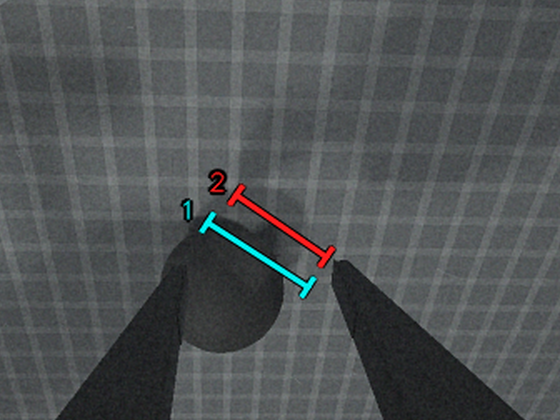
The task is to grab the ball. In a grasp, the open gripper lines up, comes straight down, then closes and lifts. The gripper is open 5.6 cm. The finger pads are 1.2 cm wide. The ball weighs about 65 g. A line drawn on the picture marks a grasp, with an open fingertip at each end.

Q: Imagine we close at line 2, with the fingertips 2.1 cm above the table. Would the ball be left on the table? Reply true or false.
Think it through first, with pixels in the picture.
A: Open fingertips: [236, 195] and [326, 256]
Way in: clear.
Between the pads: nothing. They close 0.4 cm to the side of it.
Answer: true
